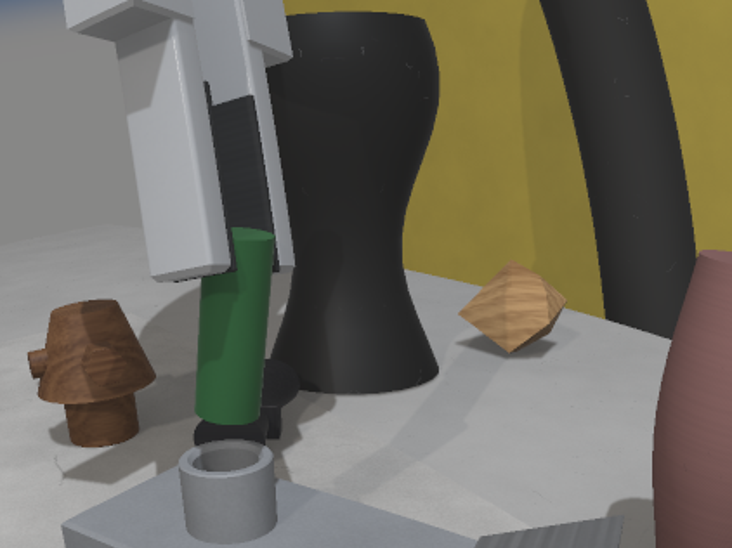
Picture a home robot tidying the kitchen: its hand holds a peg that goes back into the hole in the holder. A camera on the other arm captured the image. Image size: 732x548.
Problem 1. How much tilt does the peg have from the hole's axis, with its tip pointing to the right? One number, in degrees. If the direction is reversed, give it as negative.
-9

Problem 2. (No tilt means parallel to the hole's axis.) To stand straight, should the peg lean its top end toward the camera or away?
away

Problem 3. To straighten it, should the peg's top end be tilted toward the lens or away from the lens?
Away from the lens, 4 degrees.

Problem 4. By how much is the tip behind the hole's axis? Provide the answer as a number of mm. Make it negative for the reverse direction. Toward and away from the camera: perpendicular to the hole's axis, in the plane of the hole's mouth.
-1.1

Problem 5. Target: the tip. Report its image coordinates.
(227, 411)

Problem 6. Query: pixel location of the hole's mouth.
(225, 456)

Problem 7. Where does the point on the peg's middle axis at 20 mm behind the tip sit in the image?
(233, 319)

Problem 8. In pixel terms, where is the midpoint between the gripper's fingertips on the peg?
(227, 276)

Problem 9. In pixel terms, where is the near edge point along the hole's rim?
(226, 469)

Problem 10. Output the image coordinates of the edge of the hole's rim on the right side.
(258, 453)

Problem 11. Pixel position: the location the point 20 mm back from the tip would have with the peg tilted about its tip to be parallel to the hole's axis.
(217, 317)

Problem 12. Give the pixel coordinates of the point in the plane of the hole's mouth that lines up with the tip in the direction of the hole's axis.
(231, 457)
